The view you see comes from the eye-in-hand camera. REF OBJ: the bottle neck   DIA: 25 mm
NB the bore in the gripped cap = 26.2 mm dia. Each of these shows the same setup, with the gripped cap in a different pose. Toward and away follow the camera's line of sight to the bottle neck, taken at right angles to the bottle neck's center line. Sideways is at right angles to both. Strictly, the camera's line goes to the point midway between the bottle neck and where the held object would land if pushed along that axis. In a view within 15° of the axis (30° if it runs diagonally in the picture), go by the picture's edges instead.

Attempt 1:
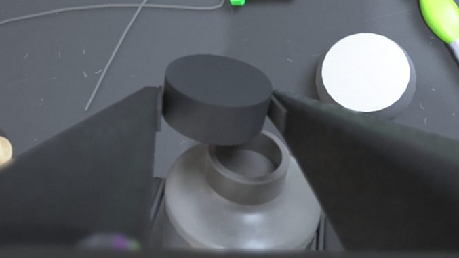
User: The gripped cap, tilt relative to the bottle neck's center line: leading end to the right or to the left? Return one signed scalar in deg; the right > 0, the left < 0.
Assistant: -4
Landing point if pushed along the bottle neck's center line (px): (208, 150)

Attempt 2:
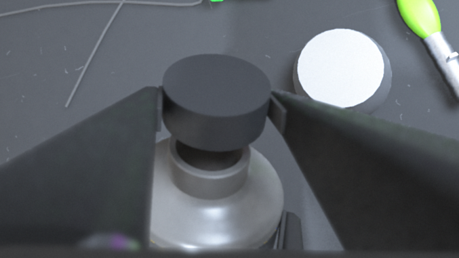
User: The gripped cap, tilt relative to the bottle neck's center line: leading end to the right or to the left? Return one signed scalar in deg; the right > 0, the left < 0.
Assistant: 0
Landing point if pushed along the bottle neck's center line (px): (210, 146)

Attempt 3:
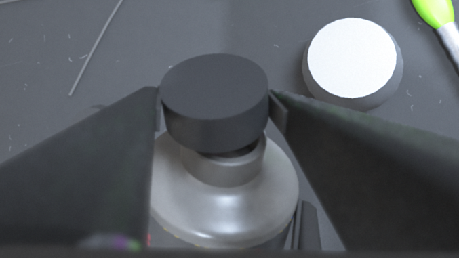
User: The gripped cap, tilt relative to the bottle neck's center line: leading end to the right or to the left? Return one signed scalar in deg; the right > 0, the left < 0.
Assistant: 10
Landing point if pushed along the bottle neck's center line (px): (214, 131)

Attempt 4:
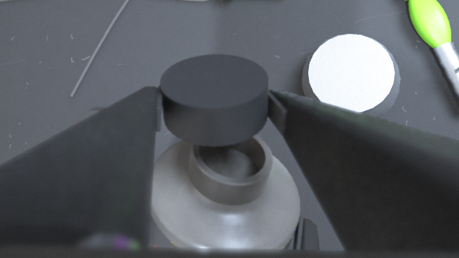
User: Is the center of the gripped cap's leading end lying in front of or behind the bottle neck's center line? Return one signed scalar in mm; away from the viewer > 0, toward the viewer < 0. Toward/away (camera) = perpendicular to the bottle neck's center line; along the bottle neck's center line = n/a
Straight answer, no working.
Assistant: -1.7
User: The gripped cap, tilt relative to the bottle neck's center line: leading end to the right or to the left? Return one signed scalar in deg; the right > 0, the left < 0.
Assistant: 11
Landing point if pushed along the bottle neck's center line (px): (208, 150)

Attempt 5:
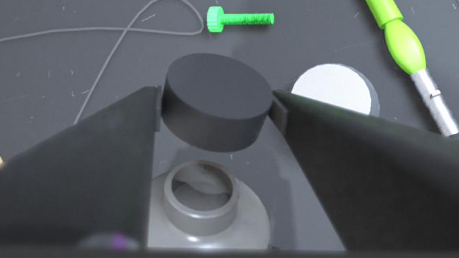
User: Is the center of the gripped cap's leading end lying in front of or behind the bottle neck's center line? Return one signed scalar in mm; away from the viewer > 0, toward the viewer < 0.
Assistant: -2.8
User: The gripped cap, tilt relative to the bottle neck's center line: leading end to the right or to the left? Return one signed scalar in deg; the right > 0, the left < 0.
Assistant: -9
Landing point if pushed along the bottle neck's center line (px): (202, 192)

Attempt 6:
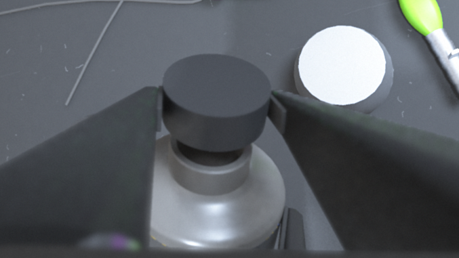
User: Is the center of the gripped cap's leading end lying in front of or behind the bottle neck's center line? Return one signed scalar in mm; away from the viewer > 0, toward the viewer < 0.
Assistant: 0.0
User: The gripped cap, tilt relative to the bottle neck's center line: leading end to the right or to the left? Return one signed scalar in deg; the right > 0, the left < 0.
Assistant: 0
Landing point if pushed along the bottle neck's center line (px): (210, 141)

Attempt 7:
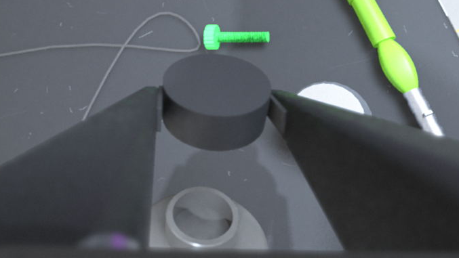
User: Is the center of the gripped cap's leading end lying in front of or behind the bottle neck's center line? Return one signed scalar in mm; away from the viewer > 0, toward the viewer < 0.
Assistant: -0.2
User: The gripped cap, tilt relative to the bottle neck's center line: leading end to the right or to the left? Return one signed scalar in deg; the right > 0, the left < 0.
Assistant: 0
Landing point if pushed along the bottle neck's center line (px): (203, 214)

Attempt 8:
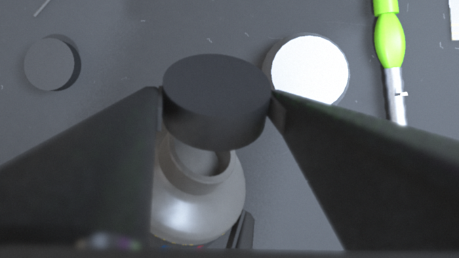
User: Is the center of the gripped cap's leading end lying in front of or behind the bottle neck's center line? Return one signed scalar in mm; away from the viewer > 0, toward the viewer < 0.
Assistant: -7.8
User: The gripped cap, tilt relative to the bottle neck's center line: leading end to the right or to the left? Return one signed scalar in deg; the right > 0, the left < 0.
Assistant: 24
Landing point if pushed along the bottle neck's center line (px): (182, 155)
